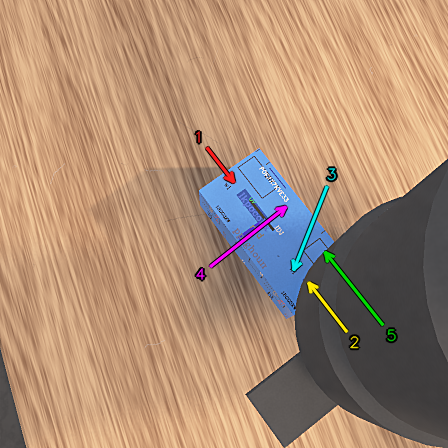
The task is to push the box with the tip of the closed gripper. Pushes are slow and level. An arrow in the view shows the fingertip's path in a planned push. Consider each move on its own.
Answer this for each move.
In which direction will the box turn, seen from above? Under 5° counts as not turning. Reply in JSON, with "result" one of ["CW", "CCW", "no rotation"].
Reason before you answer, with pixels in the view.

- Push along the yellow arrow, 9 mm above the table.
Center of mass: (272, 234)
Path: (346, 331) to (309, 283)
The line of the push goes through the center of mass.
That leaves almost no lever to turn it.
Answer: {"result": "no rotation"}

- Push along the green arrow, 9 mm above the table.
Center of mass: (272, 234)
Path: (382, 324) to (325, 252)
Looking along the push, its line passes 17 mm right of the center of mass.
Pushing on the right turns it counterclockwise.
Answer: {"result": "CCW"}
